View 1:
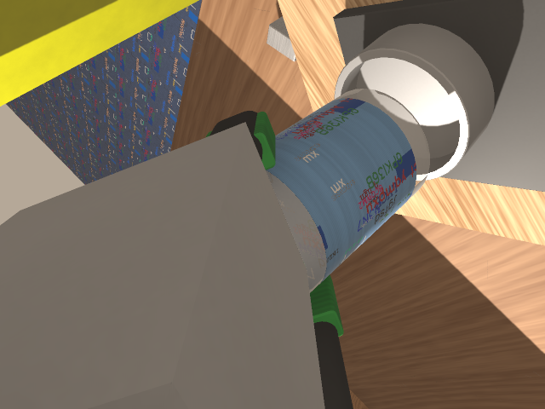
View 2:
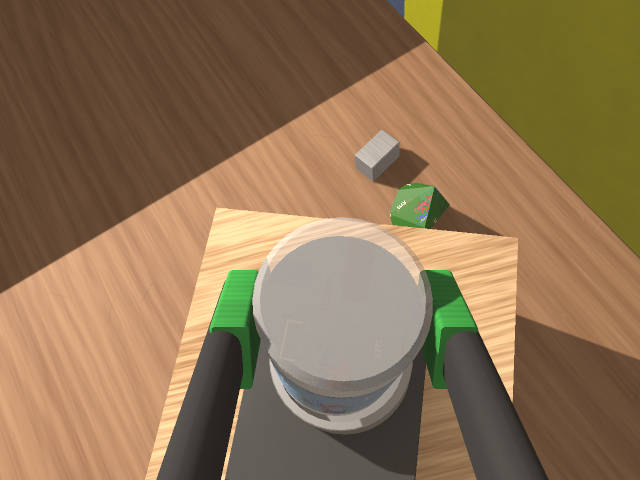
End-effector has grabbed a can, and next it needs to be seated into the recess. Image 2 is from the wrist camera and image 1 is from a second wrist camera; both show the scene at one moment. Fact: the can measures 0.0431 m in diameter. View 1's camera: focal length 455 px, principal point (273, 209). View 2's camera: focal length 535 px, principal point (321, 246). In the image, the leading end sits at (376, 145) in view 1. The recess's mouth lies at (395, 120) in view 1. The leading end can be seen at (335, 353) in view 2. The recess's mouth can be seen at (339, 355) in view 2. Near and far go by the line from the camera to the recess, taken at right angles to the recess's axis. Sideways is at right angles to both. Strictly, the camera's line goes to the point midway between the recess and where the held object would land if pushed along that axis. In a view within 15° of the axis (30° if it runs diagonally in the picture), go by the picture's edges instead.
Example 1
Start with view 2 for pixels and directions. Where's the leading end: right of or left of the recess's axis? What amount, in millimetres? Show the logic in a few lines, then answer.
Leading end at (335, 353), recess at (339, 355)
Gap along the axis ≈ 17.7 mm
Pushed straight in, it lands at (339, 362)
Its miss has a component of 0.1 px left
Scale that way ≈ 2.56 px/mm
Offset = 0.1 / 2.56 = 0.0 mm
So: 0.0 mm
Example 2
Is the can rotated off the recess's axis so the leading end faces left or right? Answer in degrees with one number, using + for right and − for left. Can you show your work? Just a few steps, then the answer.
Leading end at (335, 353)
50 mm back along its center line: (340, 318)
If it were straight, that would be at (318, 317)
The difference has a component of 21.5 px right
At about 3.67 px/mm, that's 21.5 / 3.67 = 5.9 mm
Its rear end leans asin(5.9 / 50) = 7° that way, so its leading end points left
So: -7
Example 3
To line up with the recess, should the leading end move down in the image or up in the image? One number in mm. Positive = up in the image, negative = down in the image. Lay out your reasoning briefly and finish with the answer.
Leading end at (335, 353), recess at (339, 355)
Gap along the axis ≈ 17.7 mm
Pushed straight in, it lands at (339, 362)
Its miss has a component of 7.3 px down in the image
Scale that way ≈ 2.58 px/mm
Offset = 7.3 / 2.58 = 2.8 mm
So: +2.8
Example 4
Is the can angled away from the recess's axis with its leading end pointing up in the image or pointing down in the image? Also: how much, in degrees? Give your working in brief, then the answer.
Leading end at (335, 353)
50 mm back along its center line: (340, 318)
If it were straight, that would be at (318, 317)
The difference has a component of 1.3 px down in the image
At about 3.6 px/mm, that's 1.3 / 3.6 = 0.4 mm
Its rear end leans asin(0.4 / 50) = 0° that way
So: 0°
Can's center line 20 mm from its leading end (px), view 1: (342, 171)
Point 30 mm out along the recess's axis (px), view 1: (351, 164)
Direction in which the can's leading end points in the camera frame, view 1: [0.68, -0.51, 0.53]
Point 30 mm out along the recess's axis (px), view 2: (332, 337)
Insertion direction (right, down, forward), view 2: [0.12, 0.38, 0.92]
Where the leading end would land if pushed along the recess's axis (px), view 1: (401, 119)
